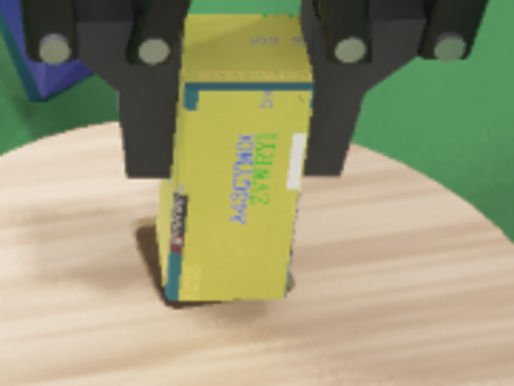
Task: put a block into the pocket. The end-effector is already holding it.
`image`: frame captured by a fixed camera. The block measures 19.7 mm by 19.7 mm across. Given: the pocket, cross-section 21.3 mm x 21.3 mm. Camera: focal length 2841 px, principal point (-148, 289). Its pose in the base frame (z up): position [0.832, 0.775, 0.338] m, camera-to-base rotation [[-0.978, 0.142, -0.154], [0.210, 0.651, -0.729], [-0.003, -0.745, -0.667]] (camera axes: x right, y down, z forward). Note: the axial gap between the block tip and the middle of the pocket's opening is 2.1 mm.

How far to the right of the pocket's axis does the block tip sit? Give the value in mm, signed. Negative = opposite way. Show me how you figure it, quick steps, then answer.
Bottom at (220, 260), pocket at (211, 255)
Gap along the axis ≈ 2.1 mm
Pushed straight in, it lands at (219, 269)
Its miss has a component of 9.6 px to the right
Scale that way ≈ 6.09 px/mm
Offset = 9.6 / 6.09 = 1.6 mm
=> 1.6
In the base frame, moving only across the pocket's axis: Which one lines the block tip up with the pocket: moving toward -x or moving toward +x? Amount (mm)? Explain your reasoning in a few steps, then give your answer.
Move to the right ≈ -1.6 mm, along [-0.93, 0.37, 0.00]
Move further from the camera ≈ 3.3 mm, along [-0.37, -0.93, 0.00]
x: -1.6 × -0.93 + 3.3 × -0.37 = 0.3 mm
=> +x, 0.3 mm
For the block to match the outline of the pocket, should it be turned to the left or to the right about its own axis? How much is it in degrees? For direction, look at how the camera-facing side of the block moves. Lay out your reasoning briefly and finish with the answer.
Across its bottom, its midline runs from (160, 260) to (280, 259)
Matched to the pocket, that would run from (162, 268) to (277, 251)
So it's rolled about 12° to the left
=> Right, 12 degrees
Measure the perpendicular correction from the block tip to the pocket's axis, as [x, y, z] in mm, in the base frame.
[0.2, -3.7, 0.0]
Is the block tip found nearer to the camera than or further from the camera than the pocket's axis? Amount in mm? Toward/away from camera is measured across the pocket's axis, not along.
Nearer, 3.3 mm
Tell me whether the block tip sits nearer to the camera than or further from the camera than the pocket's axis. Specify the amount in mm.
Nearer, 3.3 mm
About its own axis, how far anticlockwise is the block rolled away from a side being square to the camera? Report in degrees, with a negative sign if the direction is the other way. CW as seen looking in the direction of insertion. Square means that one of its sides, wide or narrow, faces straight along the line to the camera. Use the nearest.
10
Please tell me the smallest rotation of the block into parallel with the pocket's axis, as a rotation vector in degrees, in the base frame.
[0, 0, 0]
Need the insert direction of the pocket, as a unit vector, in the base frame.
[0.00, 0.00, -1.00]
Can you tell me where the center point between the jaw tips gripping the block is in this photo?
(229, 148)
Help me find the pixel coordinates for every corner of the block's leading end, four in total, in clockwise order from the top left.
(155, 221), (273, 221), (287, 300), (165, 300)
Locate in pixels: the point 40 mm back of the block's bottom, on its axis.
(241, 66)
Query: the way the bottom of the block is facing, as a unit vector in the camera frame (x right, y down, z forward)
[0.00, 0.75, 0.67]
